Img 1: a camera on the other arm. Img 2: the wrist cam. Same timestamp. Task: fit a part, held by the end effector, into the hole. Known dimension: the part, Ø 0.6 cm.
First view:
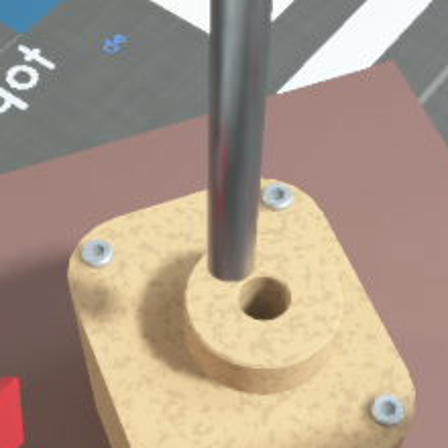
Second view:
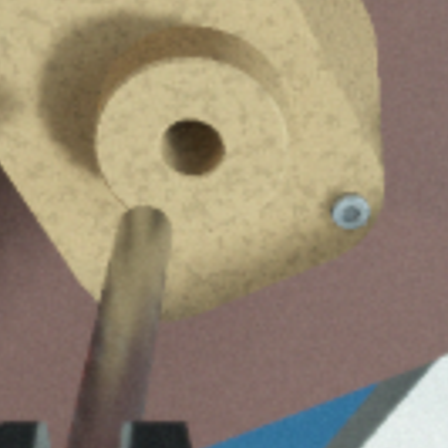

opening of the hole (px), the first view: (263, 297)
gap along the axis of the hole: 11 mm

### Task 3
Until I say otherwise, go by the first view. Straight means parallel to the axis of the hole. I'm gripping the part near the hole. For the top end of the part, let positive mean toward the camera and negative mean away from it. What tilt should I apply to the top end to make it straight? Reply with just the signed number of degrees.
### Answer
9

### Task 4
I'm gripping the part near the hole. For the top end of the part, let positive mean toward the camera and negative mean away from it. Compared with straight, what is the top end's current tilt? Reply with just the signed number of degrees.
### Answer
-9
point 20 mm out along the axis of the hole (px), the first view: (270, 204)

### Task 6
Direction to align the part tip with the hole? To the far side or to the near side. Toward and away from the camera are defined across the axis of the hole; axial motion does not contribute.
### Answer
far side

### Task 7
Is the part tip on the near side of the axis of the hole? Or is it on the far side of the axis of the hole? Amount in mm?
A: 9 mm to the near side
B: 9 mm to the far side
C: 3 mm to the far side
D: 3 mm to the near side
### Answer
D
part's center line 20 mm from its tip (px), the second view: (128, 312)
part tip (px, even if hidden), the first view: (230, 268)
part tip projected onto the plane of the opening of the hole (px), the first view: (229, 315)
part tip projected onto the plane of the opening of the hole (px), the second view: (152, 175)
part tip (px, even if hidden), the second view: (145, 229)

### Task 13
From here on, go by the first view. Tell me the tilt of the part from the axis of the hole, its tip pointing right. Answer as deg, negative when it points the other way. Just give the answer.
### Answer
0
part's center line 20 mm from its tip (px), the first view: (235, 141)
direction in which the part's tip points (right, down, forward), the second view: [0.02, -0.52, 0.85]
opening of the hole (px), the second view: (190, 149)
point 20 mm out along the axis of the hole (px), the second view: (180, 249)

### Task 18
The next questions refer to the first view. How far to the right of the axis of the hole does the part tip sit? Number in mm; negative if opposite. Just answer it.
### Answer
-4

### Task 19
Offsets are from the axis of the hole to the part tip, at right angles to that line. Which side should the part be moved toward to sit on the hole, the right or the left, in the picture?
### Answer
right
